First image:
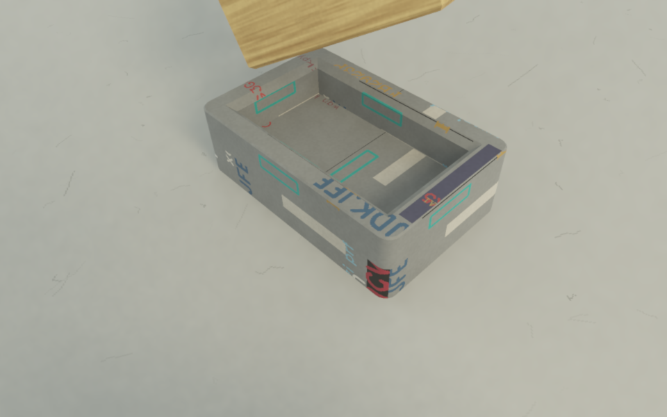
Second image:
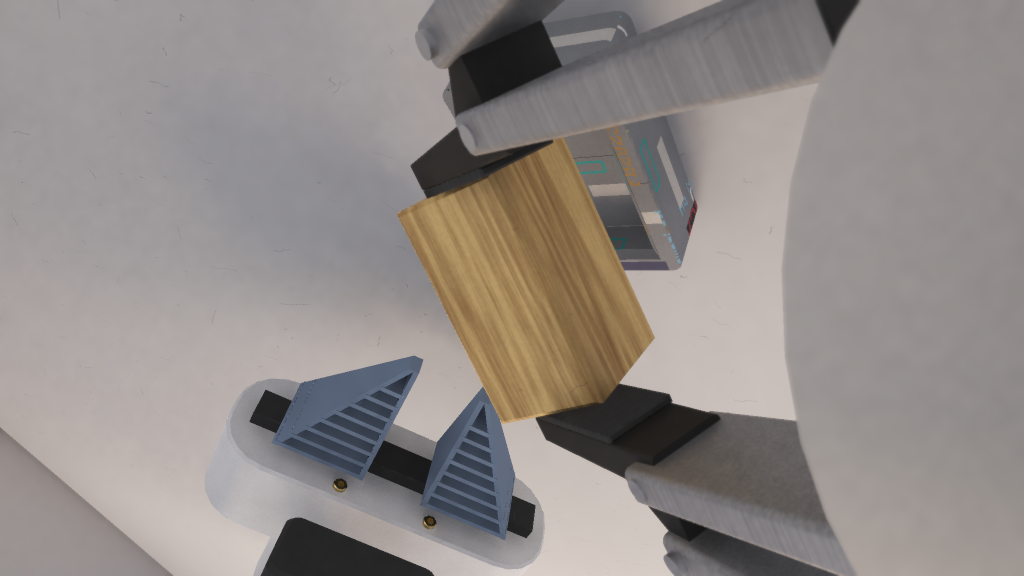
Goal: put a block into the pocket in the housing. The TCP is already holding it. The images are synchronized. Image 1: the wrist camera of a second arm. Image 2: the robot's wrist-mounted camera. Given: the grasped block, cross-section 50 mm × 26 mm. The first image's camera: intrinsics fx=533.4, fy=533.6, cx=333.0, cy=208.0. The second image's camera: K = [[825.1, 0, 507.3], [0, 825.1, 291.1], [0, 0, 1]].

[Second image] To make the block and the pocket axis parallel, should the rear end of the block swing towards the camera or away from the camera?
away
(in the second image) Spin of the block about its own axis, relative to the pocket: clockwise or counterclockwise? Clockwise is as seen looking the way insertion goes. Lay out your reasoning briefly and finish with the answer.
Across its leading end, its midline runs from [518, 156] to [606, 344]
Matched to the pocket, that would run from [545, 149] to [579, 347]
So it's rolled about 17° counterclockwise
Final answer: counterclockwise
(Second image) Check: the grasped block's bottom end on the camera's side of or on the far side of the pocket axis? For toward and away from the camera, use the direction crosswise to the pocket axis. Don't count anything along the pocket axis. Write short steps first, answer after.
The second image: leading end at [563, 252], pocket at [567, 186]
The first image: leading end at [363, 26], pocket at [346, 123]
Let g be the gap along the axis, d the offset away from the second image's camera, and s the offset to the right in the second image
s ≈ 4.8 mm
In the second image it looks 14.2 mm out along the axis: 0.77 g + 0.64 d - 0.01 s = 14.2
In the first image it looks 21.2 mm out along the axis: 0.8 g - 0.6 d + 0.1 s = 21.2
Solving: g = 22.4 mm, d = -4.7 mm
Final answer: camera's side
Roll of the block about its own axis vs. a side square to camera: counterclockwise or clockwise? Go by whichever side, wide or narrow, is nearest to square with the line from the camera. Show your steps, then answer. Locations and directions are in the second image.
Across its leading end, its midline runs from [518, 156] to [606, 344]
Square to the camera, that would run from [496, 171] to [630, 334]
So it's rolled about 17° clockwise
Final answer: clockwise
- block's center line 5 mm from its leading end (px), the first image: [355, 3]
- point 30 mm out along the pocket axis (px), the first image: [345, 5]
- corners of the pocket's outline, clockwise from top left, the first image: [236, 105], [317, 62], [470, 144], [387, 207]
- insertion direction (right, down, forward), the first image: [0.03, 0.69, 0.72]
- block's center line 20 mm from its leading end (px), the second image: [522, 286]
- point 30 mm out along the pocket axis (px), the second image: [529, 281]
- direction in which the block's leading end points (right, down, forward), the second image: [0.48, -0.39, 0.78]
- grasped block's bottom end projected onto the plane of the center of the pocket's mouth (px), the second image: [590, 182]
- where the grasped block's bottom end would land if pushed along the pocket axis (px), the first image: [362, 110]
